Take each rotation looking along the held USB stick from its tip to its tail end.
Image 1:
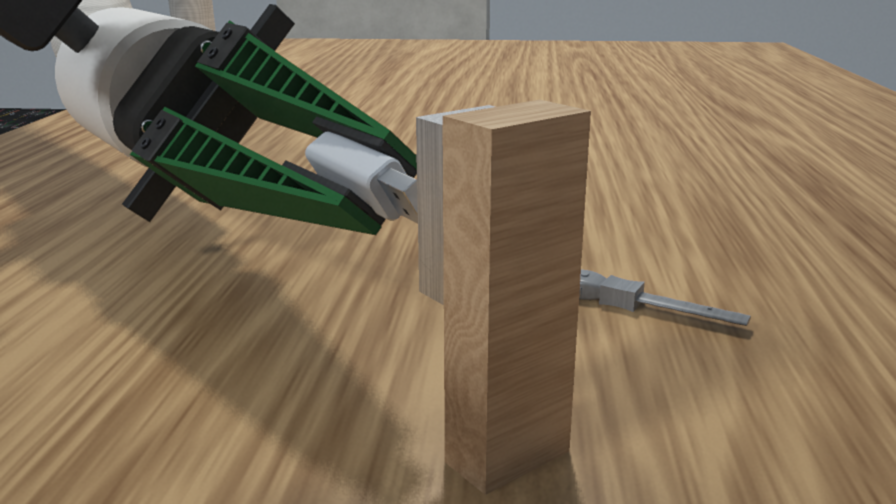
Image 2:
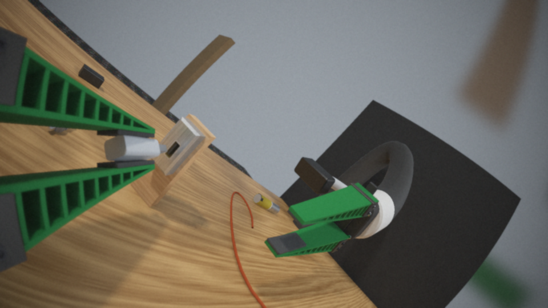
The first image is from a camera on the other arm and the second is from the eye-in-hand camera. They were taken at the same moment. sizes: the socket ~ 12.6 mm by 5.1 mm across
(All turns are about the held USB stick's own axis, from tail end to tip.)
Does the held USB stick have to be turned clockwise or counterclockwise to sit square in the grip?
counterclockwise
